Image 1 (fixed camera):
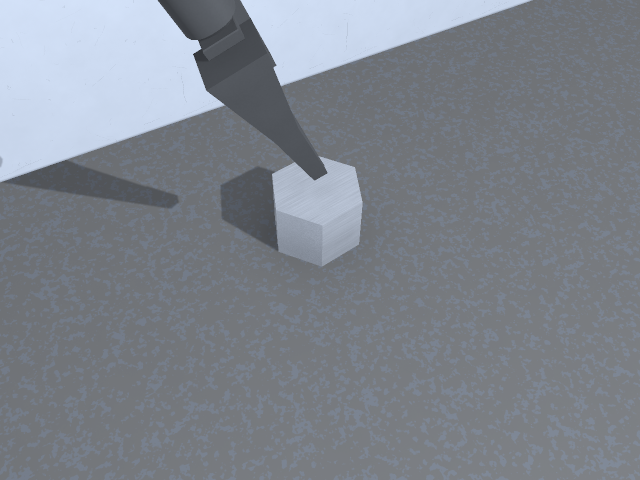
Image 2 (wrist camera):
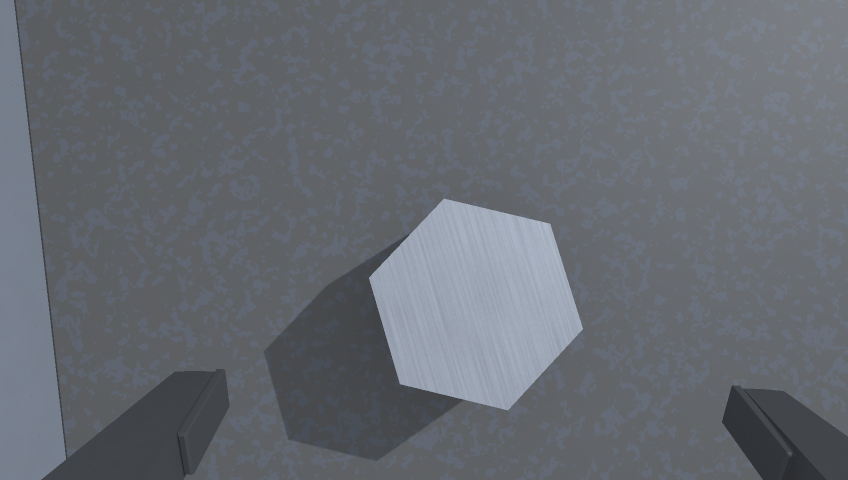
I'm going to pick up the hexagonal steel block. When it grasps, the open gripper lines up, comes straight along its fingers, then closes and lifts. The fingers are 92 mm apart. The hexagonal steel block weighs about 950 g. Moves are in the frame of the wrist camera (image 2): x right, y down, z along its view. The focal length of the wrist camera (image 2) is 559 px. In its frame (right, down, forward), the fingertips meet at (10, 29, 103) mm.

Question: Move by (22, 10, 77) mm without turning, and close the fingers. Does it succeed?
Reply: No.

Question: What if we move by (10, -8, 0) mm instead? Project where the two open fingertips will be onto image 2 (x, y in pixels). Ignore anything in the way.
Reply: (283, 344) and (781, 360)

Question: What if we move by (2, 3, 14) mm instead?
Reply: (260, 381) and (696, 395)
